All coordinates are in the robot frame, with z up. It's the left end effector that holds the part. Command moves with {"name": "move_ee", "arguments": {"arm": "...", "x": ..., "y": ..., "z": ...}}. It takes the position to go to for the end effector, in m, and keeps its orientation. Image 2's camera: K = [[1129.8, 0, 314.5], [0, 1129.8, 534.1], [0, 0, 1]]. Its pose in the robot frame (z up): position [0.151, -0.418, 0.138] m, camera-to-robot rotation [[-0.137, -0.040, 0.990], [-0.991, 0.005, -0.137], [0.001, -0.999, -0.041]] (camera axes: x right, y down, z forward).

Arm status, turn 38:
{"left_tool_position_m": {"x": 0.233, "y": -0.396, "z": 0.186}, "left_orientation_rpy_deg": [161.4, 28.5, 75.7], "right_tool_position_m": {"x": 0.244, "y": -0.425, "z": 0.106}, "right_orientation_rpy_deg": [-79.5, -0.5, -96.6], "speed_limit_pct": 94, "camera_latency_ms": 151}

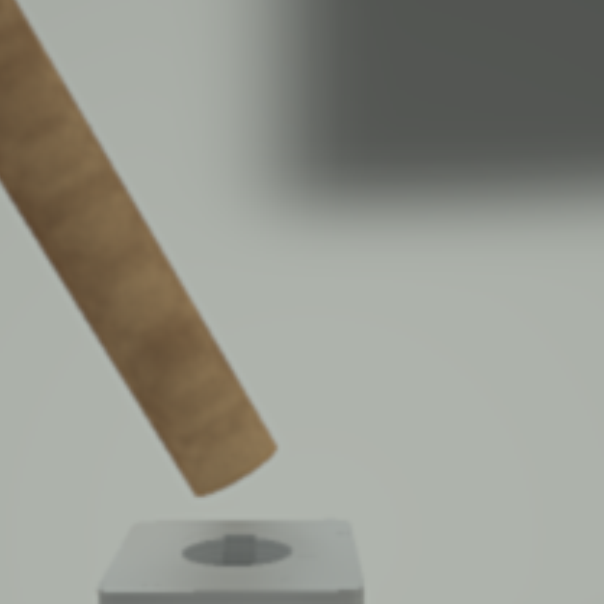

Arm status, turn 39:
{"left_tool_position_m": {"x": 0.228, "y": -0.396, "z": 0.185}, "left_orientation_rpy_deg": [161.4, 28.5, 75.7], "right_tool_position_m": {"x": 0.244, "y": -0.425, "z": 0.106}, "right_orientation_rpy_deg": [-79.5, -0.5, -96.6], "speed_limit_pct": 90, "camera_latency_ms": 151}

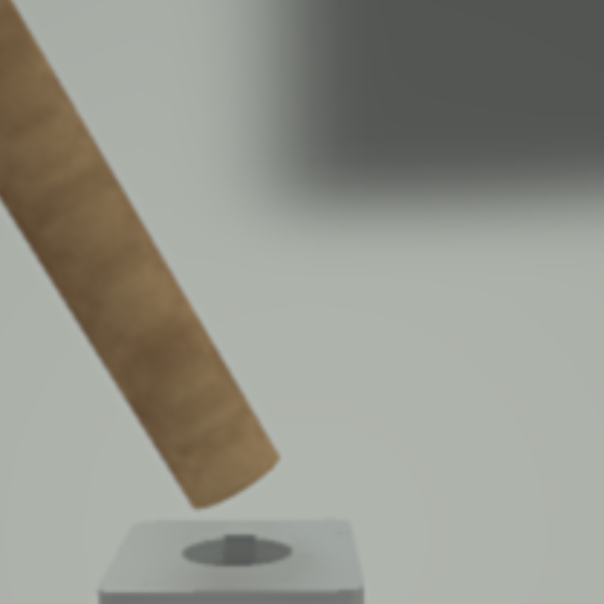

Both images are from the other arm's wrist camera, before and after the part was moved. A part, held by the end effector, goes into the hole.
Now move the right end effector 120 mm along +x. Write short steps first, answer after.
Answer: Now at {"x": 0.244, "y": -0.425, "z": 0.106}
Move by {"x": 0.120, "y": 0.000, "z": 0.000}
x: 0.244 + 0.120 = 0.364
y: -0.425 + 0.000 = -0.425
z: 0.106 + 0.000 = 0.106
Answer: {"name": "move_ee", "arguments": {"arm": "right", "x": 0.364, "y": -0.425, "z": 0.106}}

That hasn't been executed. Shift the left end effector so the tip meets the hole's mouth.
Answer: {"name": "move_ee", "arguments": {"arm": "left", "x": 0.225, "y": -0.396, "z": 0.180}}

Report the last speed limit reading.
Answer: 90%
